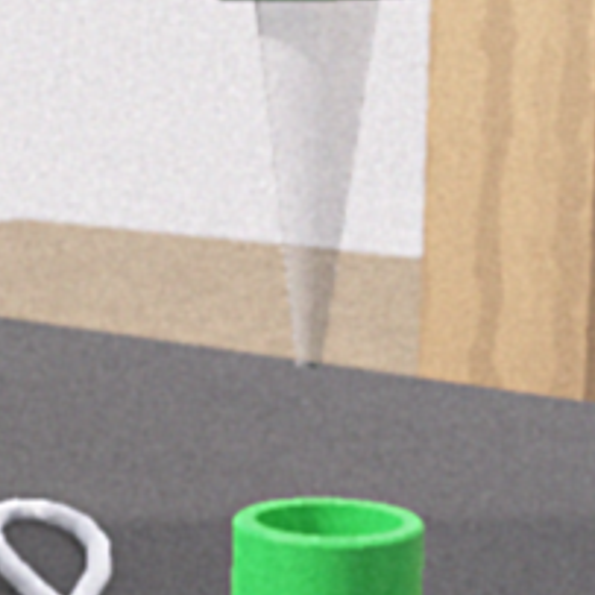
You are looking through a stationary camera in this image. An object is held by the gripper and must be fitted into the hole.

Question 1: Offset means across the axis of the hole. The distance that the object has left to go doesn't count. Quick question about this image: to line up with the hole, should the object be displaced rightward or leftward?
It should be displaced rightward.

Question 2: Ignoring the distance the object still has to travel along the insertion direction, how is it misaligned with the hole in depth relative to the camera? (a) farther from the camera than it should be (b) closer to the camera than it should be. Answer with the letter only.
b

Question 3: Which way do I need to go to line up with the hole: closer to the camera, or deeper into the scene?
Deeper into the scene.
